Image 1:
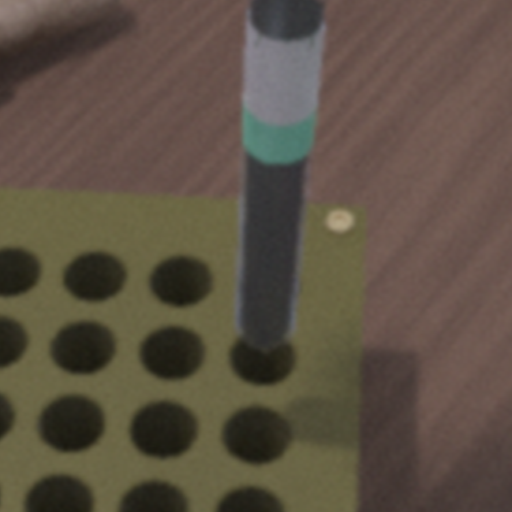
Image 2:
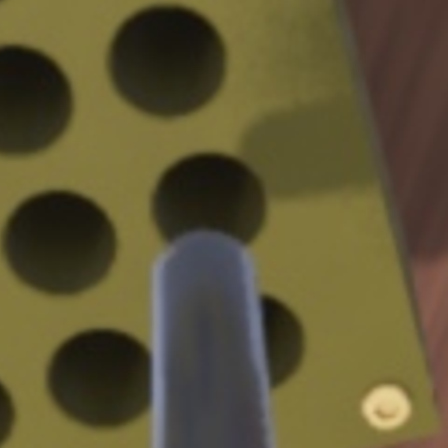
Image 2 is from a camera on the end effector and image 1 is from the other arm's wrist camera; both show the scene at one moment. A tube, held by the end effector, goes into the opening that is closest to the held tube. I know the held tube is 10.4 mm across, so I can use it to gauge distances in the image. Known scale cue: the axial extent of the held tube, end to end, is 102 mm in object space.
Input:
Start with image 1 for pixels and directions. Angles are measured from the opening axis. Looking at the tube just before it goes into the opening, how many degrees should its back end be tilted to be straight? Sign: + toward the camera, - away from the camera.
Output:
-2°

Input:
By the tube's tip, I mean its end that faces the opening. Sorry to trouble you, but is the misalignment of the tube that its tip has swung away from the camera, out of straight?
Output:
Yes

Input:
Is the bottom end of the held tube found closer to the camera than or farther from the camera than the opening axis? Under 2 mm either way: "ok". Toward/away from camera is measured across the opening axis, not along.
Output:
farther

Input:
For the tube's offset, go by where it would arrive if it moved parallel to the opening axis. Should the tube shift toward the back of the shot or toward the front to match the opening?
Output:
Toward the front

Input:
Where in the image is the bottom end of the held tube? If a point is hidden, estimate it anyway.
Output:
(264, 327)

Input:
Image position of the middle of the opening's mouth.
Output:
(257, 434)

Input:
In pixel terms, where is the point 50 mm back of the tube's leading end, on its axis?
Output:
(277, 140)

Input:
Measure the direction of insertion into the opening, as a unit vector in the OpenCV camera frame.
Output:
[0.00, 0.56, 0.83]

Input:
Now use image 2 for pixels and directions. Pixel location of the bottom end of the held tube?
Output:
(204, 274)

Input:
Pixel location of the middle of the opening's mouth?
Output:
(209, 207)

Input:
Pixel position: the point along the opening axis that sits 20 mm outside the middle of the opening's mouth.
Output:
(207, 276)

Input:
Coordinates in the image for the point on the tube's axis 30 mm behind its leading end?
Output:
(212, 412)

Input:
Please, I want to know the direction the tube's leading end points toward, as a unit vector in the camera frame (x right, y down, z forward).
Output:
[-0.02, -0.41, 0.91]

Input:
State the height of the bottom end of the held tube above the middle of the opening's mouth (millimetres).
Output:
29.4 mm

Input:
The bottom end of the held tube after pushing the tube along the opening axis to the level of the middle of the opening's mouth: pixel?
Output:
(207, 172)

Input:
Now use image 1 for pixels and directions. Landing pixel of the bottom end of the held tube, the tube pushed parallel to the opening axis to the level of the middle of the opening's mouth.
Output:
(263, 416)

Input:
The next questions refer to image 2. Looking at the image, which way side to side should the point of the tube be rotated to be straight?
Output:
Right

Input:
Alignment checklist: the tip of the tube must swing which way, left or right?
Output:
right

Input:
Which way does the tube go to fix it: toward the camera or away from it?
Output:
Away from the camera, 4.2 mm.

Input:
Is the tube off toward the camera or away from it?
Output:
toward
